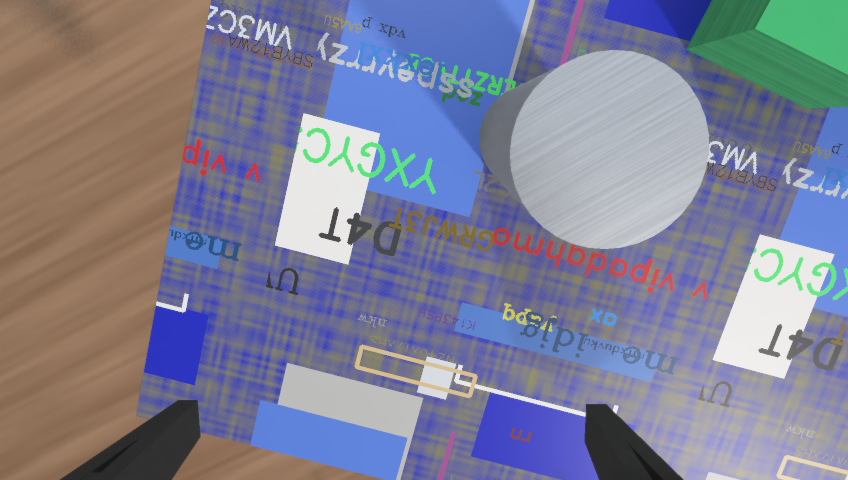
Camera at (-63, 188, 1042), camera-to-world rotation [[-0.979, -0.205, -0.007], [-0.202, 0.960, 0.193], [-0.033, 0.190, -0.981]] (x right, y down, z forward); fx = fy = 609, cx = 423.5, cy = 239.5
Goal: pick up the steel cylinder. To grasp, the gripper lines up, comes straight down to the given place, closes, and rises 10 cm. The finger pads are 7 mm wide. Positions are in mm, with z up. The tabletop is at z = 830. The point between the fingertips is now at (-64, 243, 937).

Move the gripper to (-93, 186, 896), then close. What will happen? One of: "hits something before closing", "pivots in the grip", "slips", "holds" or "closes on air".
holds
